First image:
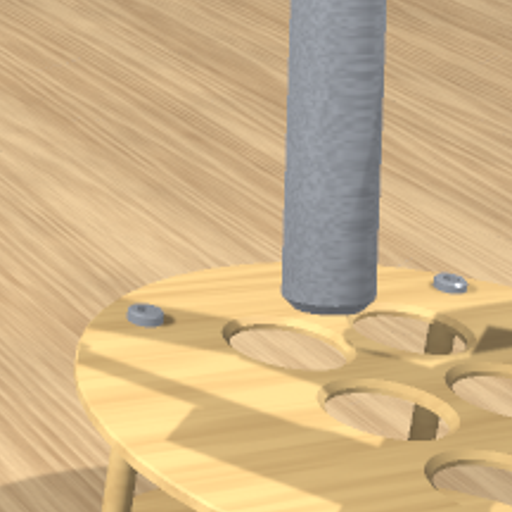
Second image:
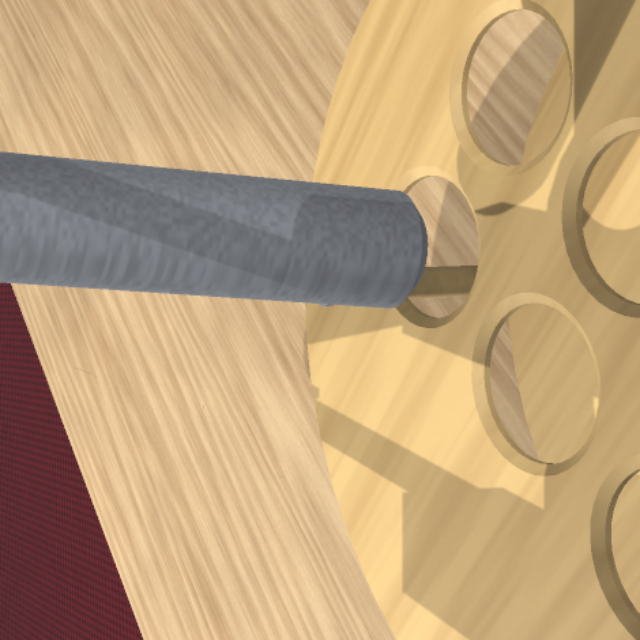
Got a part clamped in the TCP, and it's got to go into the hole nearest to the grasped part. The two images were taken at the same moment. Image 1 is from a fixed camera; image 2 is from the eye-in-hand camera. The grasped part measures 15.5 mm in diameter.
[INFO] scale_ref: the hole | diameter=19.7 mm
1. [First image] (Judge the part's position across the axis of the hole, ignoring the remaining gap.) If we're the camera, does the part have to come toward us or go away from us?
away from us
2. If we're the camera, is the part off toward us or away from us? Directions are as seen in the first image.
toward us
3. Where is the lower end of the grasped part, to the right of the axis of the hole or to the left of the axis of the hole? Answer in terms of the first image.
Right
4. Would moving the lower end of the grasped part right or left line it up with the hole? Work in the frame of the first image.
Left
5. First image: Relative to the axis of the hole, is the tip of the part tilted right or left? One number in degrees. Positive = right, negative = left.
7
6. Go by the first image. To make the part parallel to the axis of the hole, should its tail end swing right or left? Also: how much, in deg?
7° right
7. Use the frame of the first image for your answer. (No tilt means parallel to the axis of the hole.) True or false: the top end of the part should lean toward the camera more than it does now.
True
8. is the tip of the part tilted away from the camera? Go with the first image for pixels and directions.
no
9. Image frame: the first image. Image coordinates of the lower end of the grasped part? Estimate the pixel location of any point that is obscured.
[328, 307]
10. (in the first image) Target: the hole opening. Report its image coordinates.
[289, 342]
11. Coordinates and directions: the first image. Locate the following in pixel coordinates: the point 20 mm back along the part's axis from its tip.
[332, 186]
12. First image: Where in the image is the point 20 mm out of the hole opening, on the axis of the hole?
[307, 227]
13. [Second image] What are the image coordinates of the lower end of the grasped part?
[405, 250]
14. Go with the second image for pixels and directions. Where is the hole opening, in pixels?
[425, 246]
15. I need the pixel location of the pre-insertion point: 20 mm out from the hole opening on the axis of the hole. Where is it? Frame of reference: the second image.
[302, 249]
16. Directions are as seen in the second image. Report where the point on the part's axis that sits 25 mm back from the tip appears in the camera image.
[227, 235]
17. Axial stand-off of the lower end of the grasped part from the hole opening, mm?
7.6 mm
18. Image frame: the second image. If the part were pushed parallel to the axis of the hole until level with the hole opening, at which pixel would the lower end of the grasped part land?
[451, 249]
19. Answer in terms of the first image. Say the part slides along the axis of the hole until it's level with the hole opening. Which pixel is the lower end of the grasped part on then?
[320, 350]
